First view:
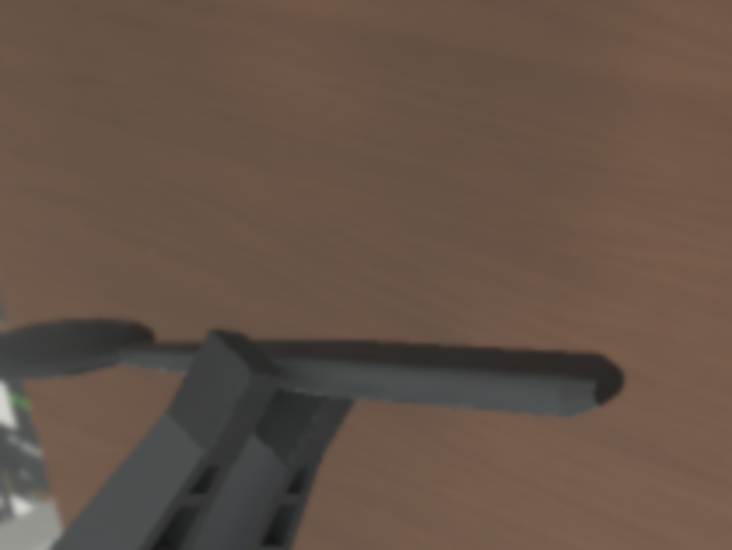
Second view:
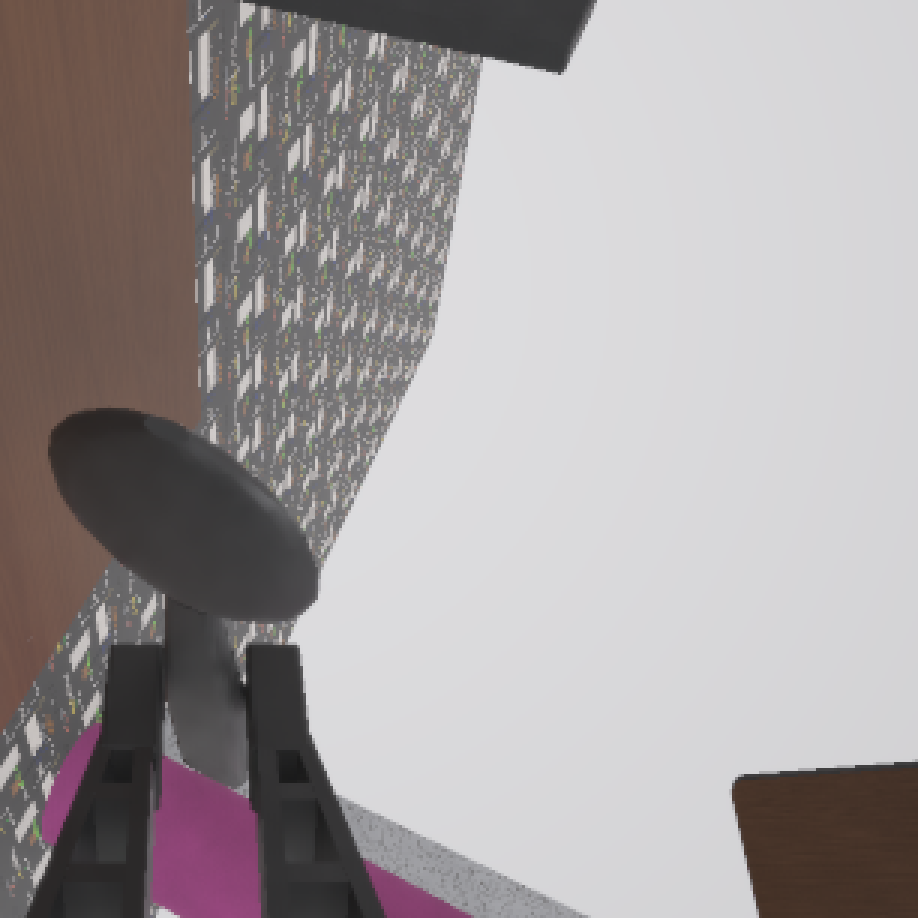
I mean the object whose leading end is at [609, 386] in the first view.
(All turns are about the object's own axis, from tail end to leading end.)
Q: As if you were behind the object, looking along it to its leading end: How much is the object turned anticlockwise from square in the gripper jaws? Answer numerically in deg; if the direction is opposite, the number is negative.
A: -26
